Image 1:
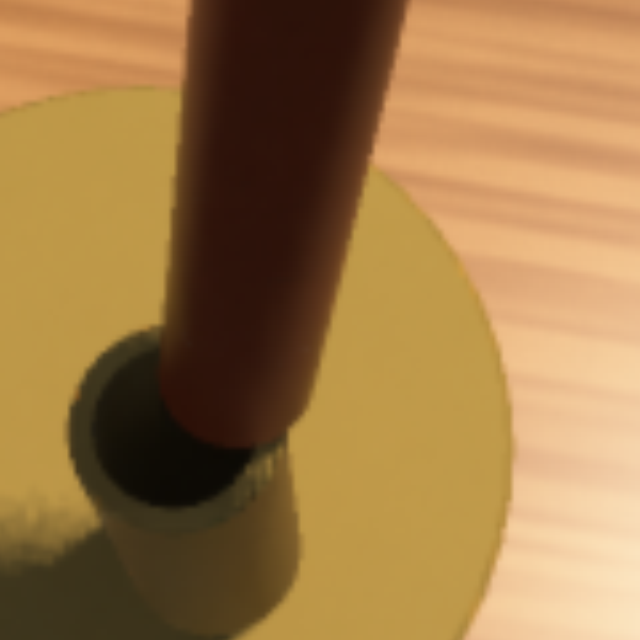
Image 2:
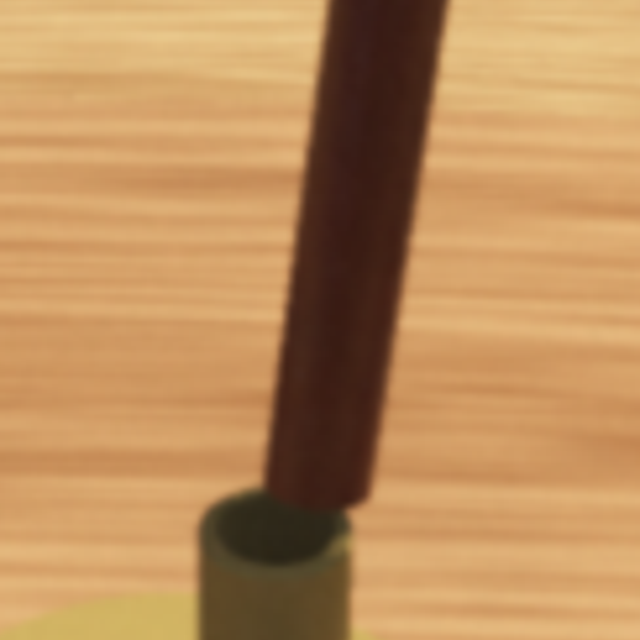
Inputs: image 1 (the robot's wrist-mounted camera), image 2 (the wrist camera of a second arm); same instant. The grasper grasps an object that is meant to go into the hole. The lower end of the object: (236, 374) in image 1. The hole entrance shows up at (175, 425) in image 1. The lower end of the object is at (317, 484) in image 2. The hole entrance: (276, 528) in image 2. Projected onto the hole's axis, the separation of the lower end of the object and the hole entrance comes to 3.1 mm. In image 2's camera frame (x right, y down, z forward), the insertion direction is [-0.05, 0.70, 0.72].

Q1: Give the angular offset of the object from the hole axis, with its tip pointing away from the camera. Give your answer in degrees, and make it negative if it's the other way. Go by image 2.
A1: -9
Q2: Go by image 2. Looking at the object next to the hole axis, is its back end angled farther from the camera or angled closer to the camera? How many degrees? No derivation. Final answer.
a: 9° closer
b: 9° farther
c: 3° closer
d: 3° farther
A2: b
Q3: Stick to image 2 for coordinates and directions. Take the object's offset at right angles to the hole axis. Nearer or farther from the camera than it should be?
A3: farther
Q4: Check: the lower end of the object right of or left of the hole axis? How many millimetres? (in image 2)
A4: right, 4.3 mm
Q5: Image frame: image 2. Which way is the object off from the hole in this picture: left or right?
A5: right
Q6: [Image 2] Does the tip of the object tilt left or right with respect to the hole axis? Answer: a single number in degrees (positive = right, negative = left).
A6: -5
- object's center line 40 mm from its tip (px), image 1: (280, 111)
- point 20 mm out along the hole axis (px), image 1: (151, 351)
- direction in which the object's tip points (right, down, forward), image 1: [-0.12, 0.50, 0.86]
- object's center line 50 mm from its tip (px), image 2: (380, 50)
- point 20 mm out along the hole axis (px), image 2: (280, 375)
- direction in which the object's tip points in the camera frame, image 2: [-0.15, 0.79, 0.60]
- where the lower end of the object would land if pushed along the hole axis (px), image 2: (316, 507)
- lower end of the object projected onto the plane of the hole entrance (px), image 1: (239, 385)
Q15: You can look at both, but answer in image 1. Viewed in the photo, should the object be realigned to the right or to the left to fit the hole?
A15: Left
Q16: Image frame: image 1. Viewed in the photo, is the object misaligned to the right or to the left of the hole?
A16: Right
